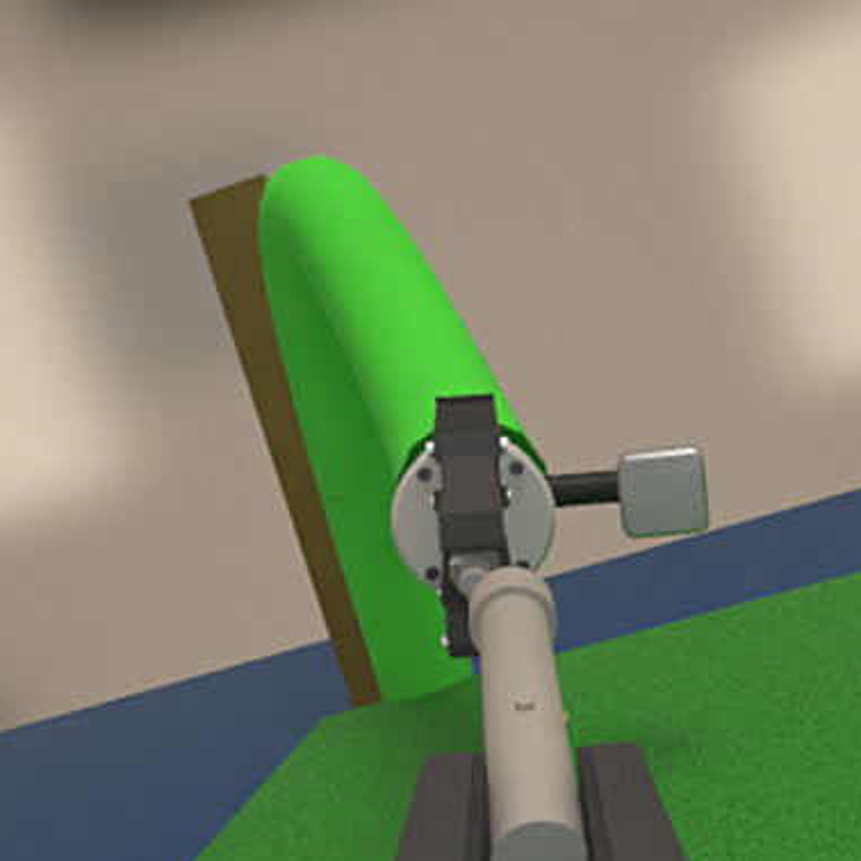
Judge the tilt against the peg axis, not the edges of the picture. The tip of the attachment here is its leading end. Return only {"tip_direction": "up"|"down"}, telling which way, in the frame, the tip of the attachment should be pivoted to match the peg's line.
{"tip_direction": "down"}
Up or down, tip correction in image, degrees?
Down 12.1°
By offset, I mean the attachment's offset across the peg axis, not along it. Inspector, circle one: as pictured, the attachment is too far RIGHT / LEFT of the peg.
Right
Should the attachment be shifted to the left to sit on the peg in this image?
Yes
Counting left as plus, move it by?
8 mm
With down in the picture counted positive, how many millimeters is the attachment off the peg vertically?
4 mm
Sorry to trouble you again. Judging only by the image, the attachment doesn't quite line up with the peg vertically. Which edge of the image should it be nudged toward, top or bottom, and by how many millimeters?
Top, 4 mm
